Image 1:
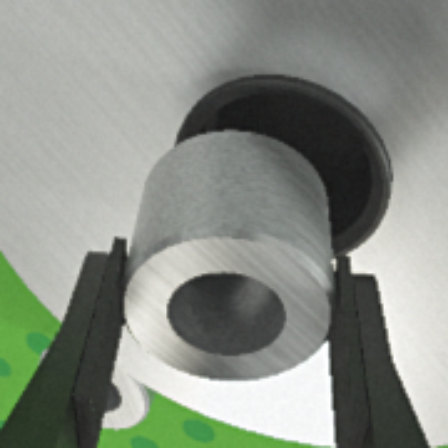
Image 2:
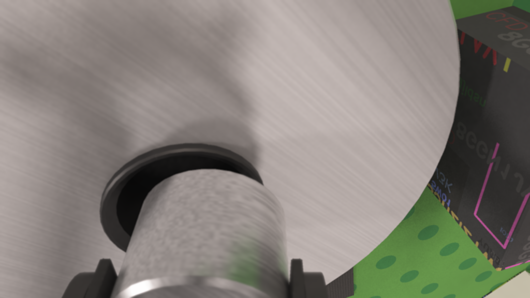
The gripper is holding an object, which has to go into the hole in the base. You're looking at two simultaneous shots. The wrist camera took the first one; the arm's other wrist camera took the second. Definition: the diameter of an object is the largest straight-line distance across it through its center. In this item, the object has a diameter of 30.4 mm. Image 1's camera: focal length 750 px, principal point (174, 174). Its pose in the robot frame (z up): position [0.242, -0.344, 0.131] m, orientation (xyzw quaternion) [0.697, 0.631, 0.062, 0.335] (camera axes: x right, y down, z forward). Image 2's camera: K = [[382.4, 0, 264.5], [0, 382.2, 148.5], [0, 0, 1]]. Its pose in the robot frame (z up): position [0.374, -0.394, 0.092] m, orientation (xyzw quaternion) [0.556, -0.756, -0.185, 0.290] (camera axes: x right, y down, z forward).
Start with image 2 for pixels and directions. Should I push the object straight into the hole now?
No. Swing the object's back end 13.5° right, pivoting on its leading end. Move the object 5 mm left and 3 mm farther from the camera. Then slide it straight in.
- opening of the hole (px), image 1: (276, 180)
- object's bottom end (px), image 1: (233, 208)
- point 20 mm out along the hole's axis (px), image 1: (244, 255)
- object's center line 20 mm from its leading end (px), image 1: (227, 295)
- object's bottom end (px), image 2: (214, 223)
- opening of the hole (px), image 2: (187, 214)
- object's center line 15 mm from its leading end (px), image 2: (205, 286)
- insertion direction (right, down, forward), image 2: [-0.23, -0.60, 0.76]
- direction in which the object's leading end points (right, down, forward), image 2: [0.00, -0.61, 0.79]
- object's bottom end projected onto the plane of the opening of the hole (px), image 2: (210, 201)
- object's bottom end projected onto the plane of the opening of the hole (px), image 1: (243, 186)
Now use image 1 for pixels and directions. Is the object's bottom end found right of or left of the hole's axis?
left
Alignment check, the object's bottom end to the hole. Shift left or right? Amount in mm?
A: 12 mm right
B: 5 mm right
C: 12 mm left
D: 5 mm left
B
